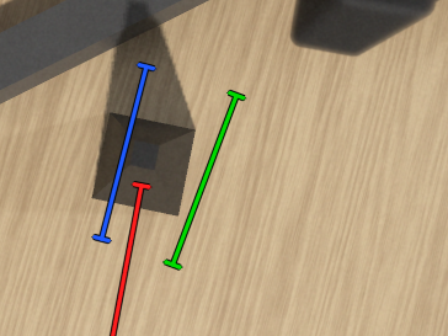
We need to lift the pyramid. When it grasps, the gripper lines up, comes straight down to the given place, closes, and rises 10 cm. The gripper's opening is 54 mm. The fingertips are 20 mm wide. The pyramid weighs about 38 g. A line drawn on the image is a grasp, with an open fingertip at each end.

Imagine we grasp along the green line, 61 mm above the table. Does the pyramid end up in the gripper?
No
